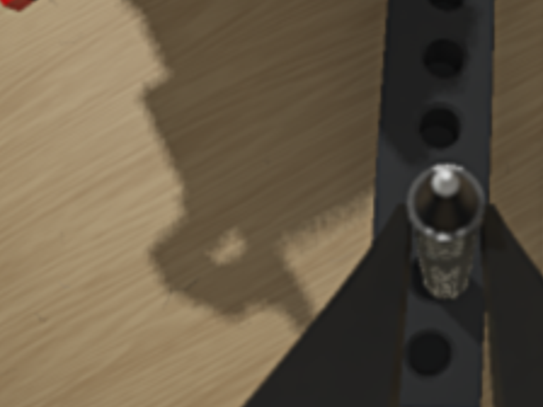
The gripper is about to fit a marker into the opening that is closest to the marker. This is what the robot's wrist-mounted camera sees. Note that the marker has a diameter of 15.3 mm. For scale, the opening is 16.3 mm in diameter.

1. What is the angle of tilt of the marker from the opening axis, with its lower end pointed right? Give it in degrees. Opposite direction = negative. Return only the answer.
4
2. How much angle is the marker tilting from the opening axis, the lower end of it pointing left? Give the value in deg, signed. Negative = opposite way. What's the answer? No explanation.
-4
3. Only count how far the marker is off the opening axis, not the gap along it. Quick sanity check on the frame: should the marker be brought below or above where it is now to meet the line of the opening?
Above
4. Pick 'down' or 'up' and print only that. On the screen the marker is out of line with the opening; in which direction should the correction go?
up
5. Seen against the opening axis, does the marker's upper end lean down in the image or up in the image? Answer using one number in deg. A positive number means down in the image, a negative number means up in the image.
-4
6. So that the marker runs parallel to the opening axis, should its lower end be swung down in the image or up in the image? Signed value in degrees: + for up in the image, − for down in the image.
4
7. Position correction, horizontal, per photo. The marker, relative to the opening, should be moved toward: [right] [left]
Left
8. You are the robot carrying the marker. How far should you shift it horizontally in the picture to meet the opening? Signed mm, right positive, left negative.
-4.3 mm
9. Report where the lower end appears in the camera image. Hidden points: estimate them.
(446, 281)
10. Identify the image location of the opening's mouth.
(433, 277)
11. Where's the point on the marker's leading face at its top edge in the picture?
(446, 264)
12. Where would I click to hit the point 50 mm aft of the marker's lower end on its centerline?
(446, 260)
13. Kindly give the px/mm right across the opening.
2.7
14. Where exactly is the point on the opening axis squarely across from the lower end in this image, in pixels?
(434, 277)
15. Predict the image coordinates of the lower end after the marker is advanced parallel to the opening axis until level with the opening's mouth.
(445, 282)
